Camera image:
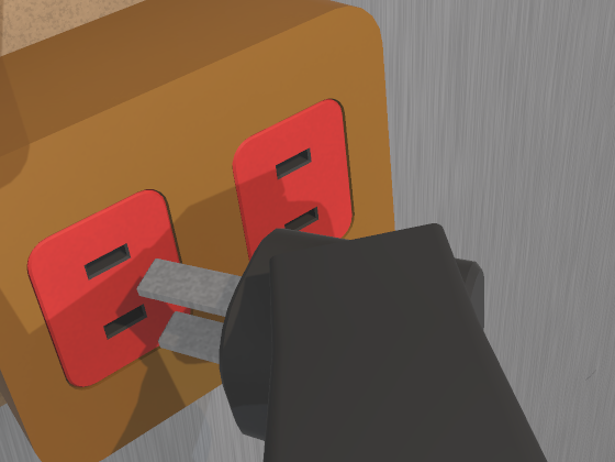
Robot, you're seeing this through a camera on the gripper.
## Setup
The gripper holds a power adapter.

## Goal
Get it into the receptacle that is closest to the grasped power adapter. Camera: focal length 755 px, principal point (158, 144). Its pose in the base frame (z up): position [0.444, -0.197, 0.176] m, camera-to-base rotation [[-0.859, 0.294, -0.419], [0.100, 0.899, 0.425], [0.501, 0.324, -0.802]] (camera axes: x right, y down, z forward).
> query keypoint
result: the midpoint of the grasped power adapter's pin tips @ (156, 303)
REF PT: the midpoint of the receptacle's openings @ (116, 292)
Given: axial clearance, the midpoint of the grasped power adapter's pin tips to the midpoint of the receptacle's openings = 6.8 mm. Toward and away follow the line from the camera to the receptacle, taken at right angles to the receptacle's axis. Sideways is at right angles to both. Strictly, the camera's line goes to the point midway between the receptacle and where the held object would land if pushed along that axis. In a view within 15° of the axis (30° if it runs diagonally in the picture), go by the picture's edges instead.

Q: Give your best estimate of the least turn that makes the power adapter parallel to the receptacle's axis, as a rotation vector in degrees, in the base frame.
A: [-2, 30, 0]

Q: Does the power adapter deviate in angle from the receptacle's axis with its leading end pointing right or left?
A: Left

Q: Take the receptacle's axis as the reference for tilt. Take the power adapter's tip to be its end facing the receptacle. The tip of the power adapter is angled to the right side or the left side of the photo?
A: It is angled to the left side.

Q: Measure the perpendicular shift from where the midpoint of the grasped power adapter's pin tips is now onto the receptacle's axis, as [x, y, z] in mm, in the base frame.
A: [3.5, 0.3, 0.0]

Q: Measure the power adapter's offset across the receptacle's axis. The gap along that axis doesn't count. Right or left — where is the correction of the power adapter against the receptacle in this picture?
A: Left

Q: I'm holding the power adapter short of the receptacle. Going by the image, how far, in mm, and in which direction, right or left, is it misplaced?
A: 3.2 mm, right

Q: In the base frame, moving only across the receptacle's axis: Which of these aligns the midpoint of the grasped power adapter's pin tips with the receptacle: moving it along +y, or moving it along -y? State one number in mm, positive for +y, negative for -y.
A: 0.3

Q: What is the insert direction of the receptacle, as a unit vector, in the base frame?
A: [0.00, 0.00, -1.00]

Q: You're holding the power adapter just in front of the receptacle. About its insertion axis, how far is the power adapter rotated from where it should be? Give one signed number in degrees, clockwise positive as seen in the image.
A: -8.5°

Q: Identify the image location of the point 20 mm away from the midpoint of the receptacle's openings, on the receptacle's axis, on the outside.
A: (181, 360)

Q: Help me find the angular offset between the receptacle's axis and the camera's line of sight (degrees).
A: 41.3 degrees

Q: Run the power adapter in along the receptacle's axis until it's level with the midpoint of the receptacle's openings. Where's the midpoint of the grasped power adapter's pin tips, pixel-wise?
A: (135, 282)
